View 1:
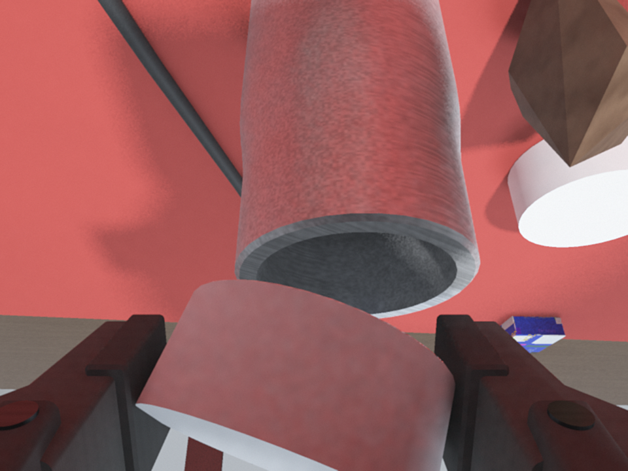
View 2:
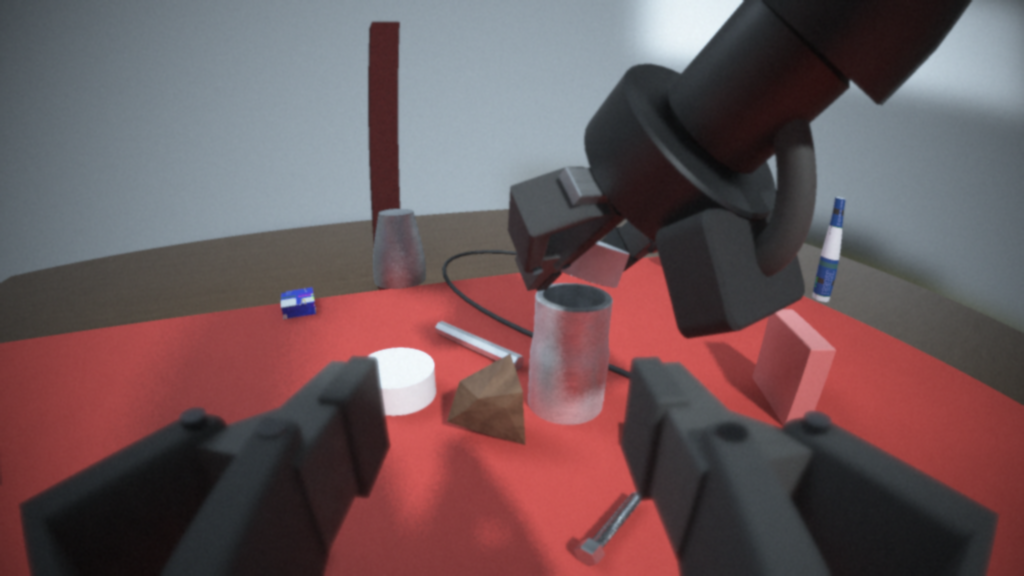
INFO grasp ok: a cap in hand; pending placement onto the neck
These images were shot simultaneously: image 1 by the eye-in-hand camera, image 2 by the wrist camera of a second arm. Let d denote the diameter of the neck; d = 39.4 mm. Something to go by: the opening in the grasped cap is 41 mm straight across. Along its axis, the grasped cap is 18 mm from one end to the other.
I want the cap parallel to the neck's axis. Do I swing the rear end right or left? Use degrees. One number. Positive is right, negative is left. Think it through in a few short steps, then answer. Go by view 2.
Leading end at (577, 272)
10 mm back along its center line: (583, 254)
If it were straight, that would be at (578, 253)
The difference has a component of 5.2 px right
At about 1.95 px/mm, that's 5.2 / 1.95 = 2.7 mm
Its rear end leans asin(2.7 / 10) = 16° that way, so its leading end points left
Final answer: -16
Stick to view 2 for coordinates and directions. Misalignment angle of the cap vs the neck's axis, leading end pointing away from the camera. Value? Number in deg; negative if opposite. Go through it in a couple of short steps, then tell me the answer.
Leading end at (577, 272)
10 mm back along its center line: (583, 254)
If it were straight, that would be at (578, 253)
The difference has a component of 1.0 px away from the camera
At about 0.53 px/mm, that's 1.0 / 0.53 = 1.9 mm
Its rear end leans asin(1.9 / 10) = 11° that way, so its leading end points towards the camera
Final answer: -11
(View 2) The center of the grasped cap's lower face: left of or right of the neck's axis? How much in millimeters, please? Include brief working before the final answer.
Leading end at (577, 272), neck at (574, 295)
Gap along the axis ≈ 9.4 mm
Pushed straight on, it lands at (576, 289)
Its miss has a component of 1.1 px right
Scale that way ≈ 1.94 px/mm
Offset = 1.1 / 1.94 = 0.6 mm
Final answer: Right, 0.6 mm
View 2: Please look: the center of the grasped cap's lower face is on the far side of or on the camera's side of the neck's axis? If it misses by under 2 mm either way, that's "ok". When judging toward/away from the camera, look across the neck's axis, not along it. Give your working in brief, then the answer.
View 2: leading end at (577, 272), neck at (574, 295)
View 1: leading end at (317, 349), neck at (355, 281)
Let g be the gap along the axis, d the offset away from view 2's camera, and s the offset to the right in view 2
s ≈ 0.6 mm
In view 2 it looks 12.0 mm out along the axis: 0.93 g + 0.36 d = 12.0
In view 1 it looks -6.8 mm across the axis (right is positive): -0.72 d - 0.7 s = -6.8
Solving: g = 9.5 mm, d = 8.9 mm
Final answer: Far side
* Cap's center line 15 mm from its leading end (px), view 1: (285, 442)
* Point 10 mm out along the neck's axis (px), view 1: (358, 341)
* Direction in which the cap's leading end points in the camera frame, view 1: [0.32, -0.81, 0.49]
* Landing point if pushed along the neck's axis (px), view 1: (317, 296)
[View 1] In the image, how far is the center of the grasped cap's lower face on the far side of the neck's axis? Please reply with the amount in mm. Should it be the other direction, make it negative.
6.1
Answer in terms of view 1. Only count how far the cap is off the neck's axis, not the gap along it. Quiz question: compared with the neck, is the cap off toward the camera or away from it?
Away from it
